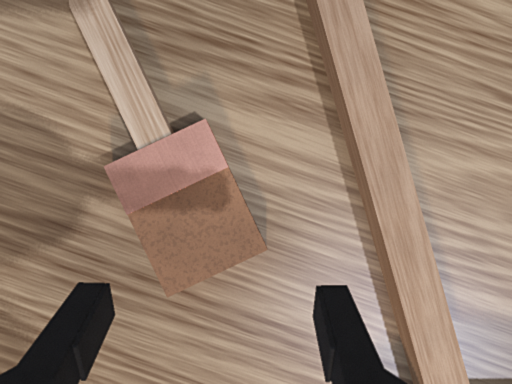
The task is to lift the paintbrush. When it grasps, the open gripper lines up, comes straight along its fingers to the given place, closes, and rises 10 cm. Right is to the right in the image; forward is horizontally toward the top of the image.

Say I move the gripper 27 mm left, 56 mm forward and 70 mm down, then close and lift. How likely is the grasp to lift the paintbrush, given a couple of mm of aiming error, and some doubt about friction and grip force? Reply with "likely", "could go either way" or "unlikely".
unlikely

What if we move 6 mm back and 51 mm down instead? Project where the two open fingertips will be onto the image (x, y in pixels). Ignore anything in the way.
(155, 279) and (294, 280)
